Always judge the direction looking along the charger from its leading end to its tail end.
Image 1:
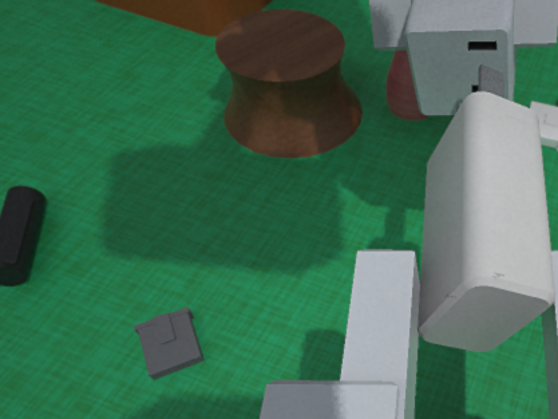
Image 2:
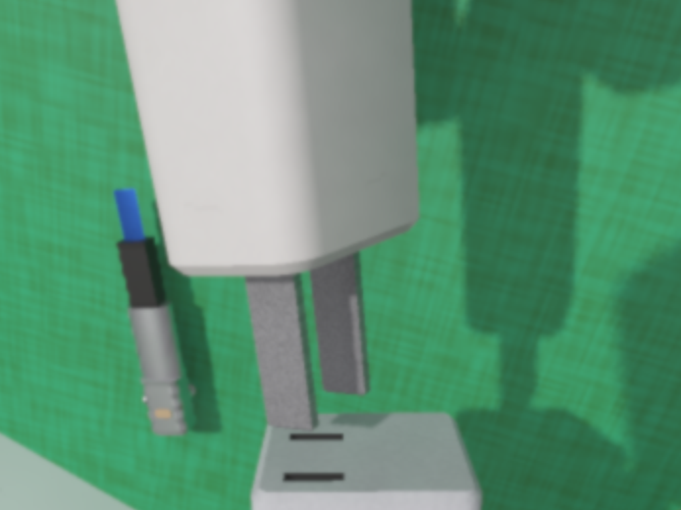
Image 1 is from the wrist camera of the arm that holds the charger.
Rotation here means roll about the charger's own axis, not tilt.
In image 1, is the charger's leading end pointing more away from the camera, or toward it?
Away

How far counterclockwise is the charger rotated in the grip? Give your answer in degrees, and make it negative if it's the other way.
25

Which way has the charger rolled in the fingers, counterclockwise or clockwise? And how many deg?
25° counterclockwise
